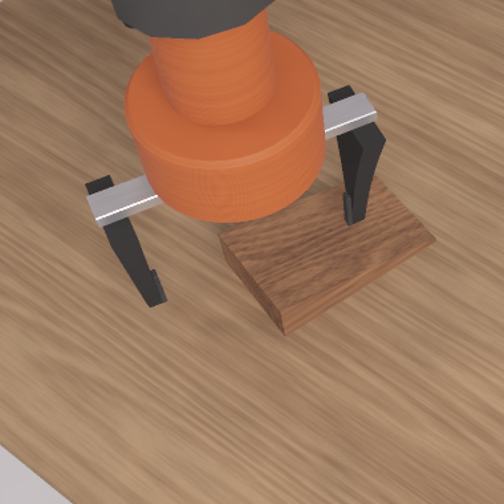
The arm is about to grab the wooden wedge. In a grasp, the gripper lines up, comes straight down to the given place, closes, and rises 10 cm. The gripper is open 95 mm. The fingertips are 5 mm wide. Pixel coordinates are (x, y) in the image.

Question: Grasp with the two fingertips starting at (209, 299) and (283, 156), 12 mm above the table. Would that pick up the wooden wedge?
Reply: No
